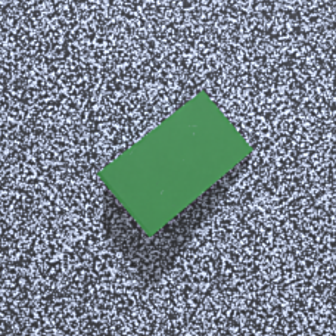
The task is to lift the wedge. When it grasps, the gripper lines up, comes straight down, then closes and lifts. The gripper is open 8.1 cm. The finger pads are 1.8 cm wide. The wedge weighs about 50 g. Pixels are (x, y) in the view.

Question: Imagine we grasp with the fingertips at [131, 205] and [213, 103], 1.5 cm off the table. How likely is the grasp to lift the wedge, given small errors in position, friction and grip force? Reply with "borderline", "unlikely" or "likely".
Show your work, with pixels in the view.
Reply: Way in: a finger hits the wedge at [134, 218].
Answer: unlikely
